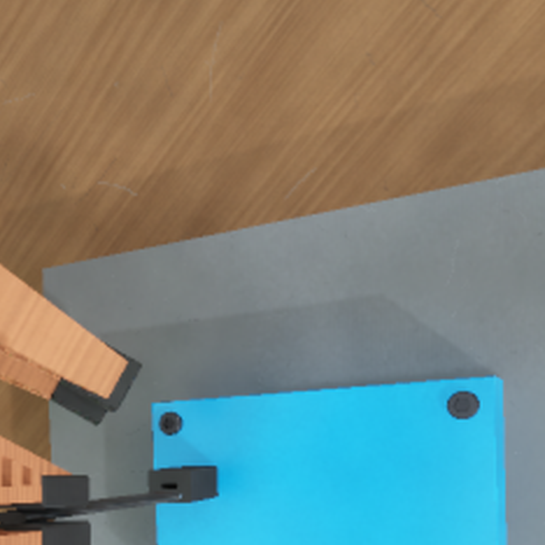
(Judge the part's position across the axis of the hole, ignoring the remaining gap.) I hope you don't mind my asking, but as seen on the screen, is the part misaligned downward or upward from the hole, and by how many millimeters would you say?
Downward, 2 mm
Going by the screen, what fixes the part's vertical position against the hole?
Bring it higher
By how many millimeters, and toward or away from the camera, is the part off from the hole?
4 mm toward the camera.
